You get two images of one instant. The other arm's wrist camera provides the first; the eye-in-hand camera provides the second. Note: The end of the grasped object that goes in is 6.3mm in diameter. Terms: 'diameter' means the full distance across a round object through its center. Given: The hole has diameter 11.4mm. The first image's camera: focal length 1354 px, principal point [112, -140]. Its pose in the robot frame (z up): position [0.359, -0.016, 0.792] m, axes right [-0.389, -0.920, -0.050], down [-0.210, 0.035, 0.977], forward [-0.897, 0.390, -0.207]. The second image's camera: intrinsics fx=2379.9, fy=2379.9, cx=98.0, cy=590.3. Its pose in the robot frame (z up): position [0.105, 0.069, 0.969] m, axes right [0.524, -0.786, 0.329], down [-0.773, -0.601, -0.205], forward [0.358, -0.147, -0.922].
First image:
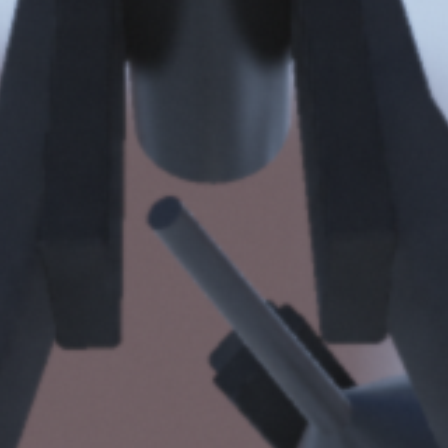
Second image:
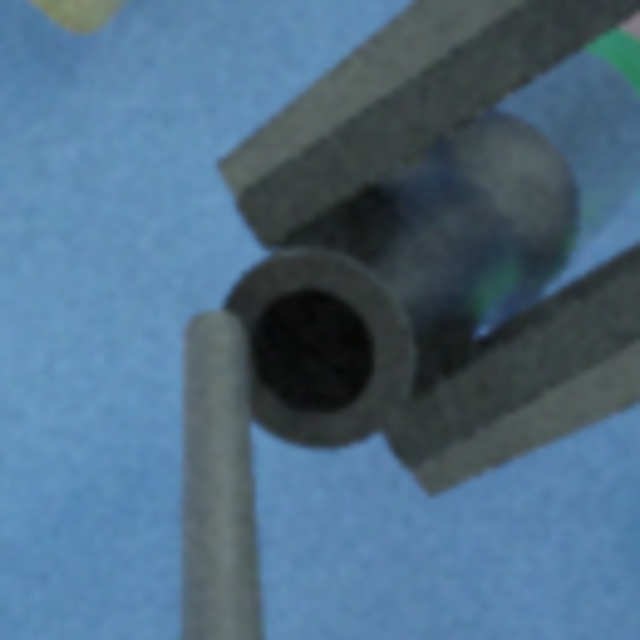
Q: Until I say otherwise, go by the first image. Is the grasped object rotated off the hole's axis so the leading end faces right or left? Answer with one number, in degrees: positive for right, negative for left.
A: -26
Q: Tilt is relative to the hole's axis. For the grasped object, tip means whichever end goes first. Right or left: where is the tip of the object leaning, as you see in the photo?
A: left
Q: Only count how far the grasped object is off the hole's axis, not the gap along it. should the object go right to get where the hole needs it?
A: yes
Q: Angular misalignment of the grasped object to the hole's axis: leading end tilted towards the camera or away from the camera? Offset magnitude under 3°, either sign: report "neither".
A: Away
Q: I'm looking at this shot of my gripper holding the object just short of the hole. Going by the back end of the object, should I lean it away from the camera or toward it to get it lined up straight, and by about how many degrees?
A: Away from the camera, 8°
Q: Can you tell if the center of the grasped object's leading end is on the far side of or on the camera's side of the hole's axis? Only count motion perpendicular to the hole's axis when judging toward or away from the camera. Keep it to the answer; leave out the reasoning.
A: Camera's side
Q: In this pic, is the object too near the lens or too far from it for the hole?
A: Too near
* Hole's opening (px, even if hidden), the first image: [211, 120]
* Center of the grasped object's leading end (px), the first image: [164, 212]
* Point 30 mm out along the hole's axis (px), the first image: [217, 258]
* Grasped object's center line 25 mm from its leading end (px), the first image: [254, 321]
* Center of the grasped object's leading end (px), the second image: [213, 335]
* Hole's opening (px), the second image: [312, 352]
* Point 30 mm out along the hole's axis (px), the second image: [188, 459]
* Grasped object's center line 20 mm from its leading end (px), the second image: [218, 486]
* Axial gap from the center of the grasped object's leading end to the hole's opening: 0.0171 m
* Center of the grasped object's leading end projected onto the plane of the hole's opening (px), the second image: [283, 282]
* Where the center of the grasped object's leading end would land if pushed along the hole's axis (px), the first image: [157, 130]
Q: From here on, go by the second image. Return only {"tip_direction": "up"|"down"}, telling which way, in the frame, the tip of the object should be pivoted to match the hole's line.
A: {"tip_direction": "down"}
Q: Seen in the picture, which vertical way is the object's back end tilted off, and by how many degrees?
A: Down, 17°
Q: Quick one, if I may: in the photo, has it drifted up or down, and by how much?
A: Up, 5.9 mm
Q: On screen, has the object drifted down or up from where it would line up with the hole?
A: Up
